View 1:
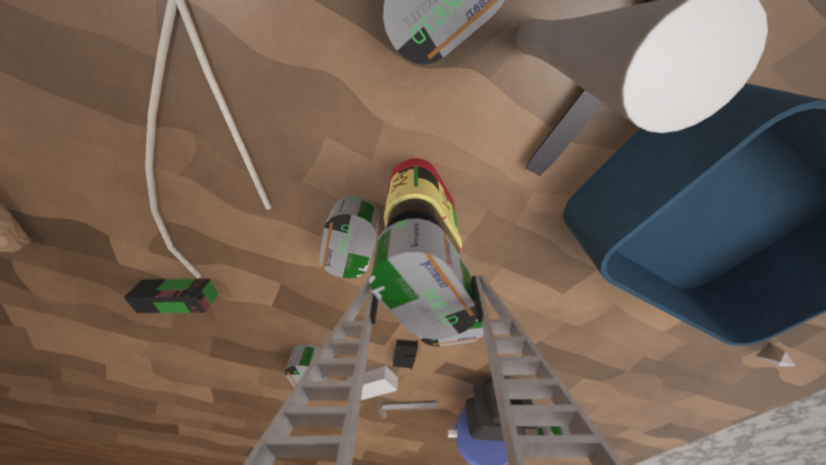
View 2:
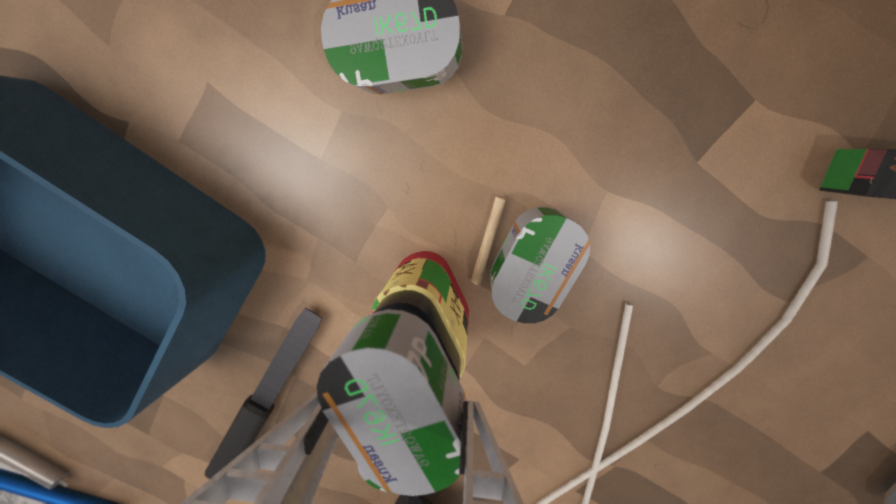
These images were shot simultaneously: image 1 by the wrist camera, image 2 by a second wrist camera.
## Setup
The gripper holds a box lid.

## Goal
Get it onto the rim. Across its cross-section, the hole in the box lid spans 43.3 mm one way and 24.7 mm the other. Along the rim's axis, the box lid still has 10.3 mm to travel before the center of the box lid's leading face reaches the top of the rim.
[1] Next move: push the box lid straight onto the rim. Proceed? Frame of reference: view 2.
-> Yes. It's lined up and straight, so push it straight on.
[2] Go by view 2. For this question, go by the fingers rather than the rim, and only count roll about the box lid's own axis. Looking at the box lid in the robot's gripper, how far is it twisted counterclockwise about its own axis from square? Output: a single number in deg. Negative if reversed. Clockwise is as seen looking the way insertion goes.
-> 28
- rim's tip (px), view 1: [424, 248]
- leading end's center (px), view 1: [425, 264]
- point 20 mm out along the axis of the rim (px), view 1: [425, 281]
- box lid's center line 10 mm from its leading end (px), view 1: [425, 281]
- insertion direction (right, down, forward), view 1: [0.00, -0.58, 0.81]
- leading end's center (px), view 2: [407, 376]
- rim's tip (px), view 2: [413, 356]
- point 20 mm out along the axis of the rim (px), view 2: [400, 399]
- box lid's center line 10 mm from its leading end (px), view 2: [400, 400]
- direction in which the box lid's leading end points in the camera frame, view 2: [0.08, -0.30, 0.95]
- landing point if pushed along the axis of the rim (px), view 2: [413, 356]
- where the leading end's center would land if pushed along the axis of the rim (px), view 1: [424, 248]
